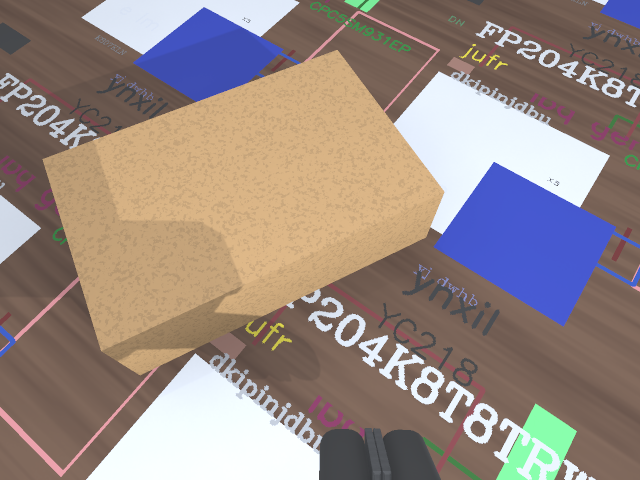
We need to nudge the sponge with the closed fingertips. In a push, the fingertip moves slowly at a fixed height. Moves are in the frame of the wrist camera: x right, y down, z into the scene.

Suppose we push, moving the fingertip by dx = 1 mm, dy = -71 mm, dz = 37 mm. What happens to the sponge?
It slides, and turns counterclockwise by about 20° (seen from above).

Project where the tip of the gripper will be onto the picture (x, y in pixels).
(364, 189)

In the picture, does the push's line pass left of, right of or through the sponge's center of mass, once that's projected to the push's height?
Right of it

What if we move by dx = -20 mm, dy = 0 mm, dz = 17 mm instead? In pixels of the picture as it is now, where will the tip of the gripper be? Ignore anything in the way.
(299, 420)
